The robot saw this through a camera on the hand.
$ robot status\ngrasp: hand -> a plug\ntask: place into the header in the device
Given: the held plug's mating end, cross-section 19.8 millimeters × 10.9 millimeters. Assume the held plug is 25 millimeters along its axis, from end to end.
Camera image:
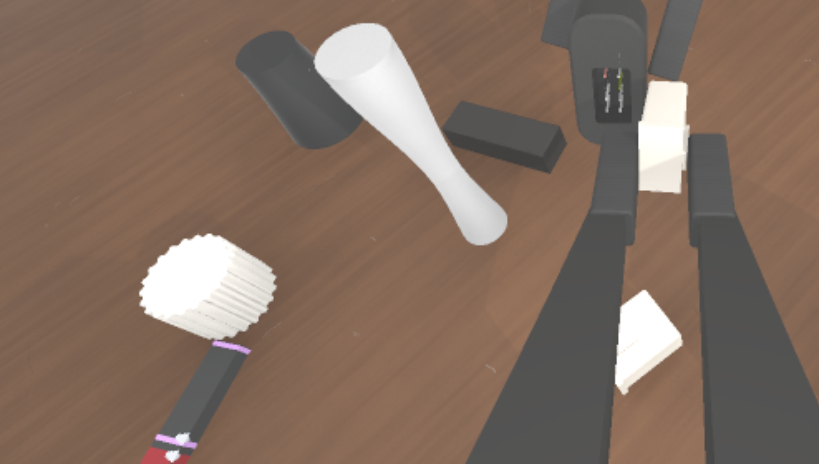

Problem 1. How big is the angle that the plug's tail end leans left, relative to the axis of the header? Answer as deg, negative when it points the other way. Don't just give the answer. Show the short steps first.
Leading end at [667, 110]
20 mm back along its center line: [661, 150]
If it were straight, that would be at [666, 155]
The difference has a component of 5.7 px left
At about 3.71 px/mm, that's 5.7 / 3.71 = 1.5 mm
Its tail end leans asin(1.5 / 20) = 4° that way, so its leading end points right
Answer: 4
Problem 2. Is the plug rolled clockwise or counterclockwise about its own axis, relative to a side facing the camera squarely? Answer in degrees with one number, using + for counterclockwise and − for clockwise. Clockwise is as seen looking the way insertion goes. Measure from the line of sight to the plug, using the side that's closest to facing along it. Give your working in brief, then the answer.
Across its leading end, its midline runs from [649, 109] to [685, 111]
Square to the camera, that would run from [649, 108] to [685, 113]
So it's rolled about 6° counterclockwise
Answer: 6
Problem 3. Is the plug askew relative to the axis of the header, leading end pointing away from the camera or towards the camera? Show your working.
If it were straight, the plug would be seen about 37° from end-on
It's seen about 32° from end-on
Its tail end leans 37 - 32 = 5° towards the camera, so its leading end points away from the camera
Answer: away
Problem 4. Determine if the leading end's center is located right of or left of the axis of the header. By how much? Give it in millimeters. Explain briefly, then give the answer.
Leading end at [667, 110], header at [612, 97]
Gap along the axis ≈ 6.1 mm
Pushed straight in, it lands at [667, 98]
Its miss has a component of 55.2 px right
Scale that way ≈ 3.29 px/mm
Offset = 55.2 / 3.29 = 16.8 mm
Answer: right, 16.8 mm
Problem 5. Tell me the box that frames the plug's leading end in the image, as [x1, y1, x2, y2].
[649, 80, 687, 139]
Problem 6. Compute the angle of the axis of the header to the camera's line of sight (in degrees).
36 degrees
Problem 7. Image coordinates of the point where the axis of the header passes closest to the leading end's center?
[610, 109]
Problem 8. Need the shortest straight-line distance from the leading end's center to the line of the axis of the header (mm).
16.8 mm
